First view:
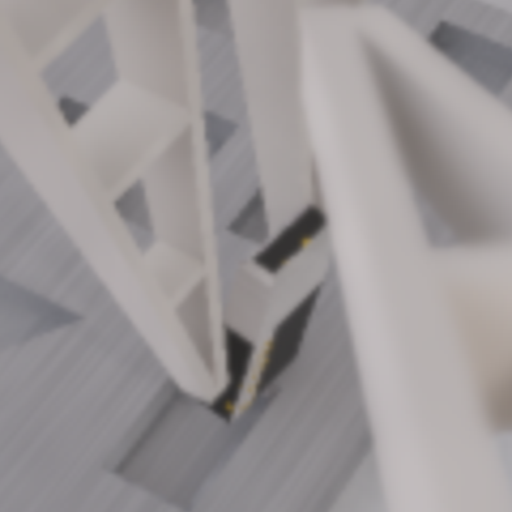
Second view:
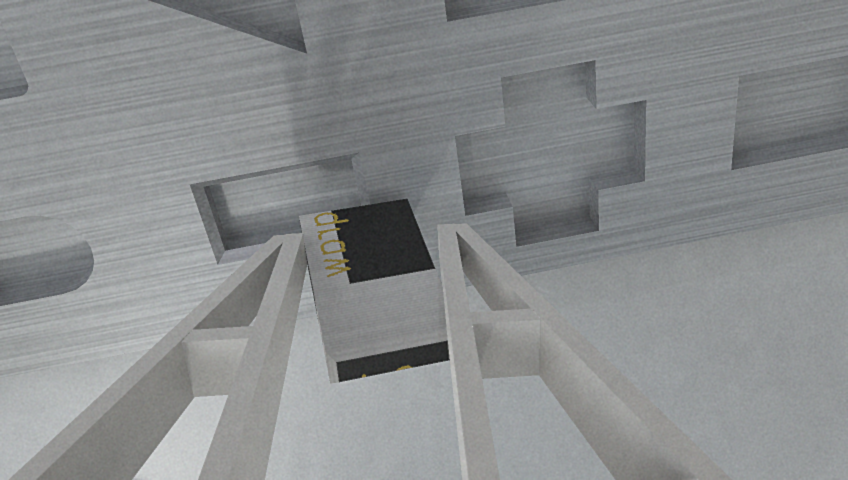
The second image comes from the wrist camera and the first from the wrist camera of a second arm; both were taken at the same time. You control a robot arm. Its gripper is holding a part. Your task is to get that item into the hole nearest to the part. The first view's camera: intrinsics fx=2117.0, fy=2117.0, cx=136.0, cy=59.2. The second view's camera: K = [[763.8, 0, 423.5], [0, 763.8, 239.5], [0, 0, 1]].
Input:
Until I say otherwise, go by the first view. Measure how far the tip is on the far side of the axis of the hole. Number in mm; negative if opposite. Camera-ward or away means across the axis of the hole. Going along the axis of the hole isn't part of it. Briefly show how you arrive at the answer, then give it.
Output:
The first view: tip at (245, 383), hole at (192, 426)
The second view: tip at (354, 218), hole at (286, 210)
Let g be the gap along the axis, d the offset away from the first view's camera, and s the offset to the right in the first view
s ≈ 6.6 mm
In the first view it looks 6.1 mm out along the axis: 0.6 g + 0.8 d - 0.02 s = 6.1
In the second view it looks 0.7 mm out along the axis: 0.49 g - 0.59 d + 0.65 s = 0.7
Solving: g = 1.1 mm, d = 7.0 mm
So: +7.0

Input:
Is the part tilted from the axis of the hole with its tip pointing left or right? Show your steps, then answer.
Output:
Tip at (245, 383)
20 mm back along its center line: (278, 284)
If it were straight, that would be at (254, 284)
The difference has a component of 23.6 px right
At about 7.95 px/mm, that's 23.6 / 7.95 = 3.0 mm
Its rear end leans asin(3.0 / 20) = 9° that way, so its tip points left
So: Left

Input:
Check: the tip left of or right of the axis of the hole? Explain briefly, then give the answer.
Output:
Tip at (245, 383), hole at (192, 426)
Gap along the axis ≈ 1.0 mm
Pushed straight in, it lands at (245, 388)
Its miss has a component of 50.5 px right
Scale that way ≈ 7.6 px/mm
Offset = 50.5 / 7.6 = 6.6 mm
So: Right

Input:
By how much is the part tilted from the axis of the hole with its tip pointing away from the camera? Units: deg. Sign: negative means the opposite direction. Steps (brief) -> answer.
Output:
Tip at (245, 383)
20 mm back along its center line: (278, 284)
If it were straight, that would be at (254, 284)
The difference has a component of 3.1 px away from the camera
At about 6.01 px/mm, that's 3.1 / 6.01 = 0.5 mm
Its rear end leans asin(0.5 / 20) = 1° that way, so its tip points towards the camera
So: -1

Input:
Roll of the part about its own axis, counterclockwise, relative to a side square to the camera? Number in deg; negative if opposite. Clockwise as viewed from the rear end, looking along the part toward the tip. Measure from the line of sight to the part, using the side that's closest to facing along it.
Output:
-21

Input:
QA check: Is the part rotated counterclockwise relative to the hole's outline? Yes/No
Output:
No

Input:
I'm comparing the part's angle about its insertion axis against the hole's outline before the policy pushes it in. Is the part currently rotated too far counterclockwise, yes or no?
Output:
No.
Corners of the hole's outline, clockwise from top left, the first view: (197, 356), (267, 390), (186, 502), (113, 464)
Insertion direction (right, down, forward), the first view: [-0.02, 0.73, 0.68]
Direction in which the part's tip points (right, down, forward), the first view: [-0.17, 0.73, 0.66]
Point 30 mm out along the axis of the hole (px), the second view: (281, 343)
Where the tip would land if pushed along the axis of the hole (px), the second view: (353, 214)

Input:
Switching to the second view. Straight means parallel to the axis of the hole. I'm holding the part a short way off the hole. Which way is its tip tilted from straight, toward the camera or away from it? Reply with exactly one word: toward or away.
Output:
toward
